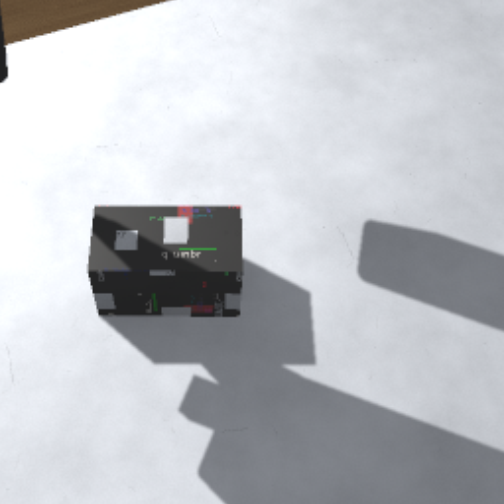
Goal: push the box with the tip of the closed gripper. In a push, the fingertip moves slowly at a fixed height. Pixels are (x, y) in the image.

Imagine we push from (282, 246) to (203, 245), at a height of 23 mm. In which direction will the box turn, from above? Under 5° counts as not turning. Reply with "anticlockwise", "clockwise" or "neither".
anticlockwise
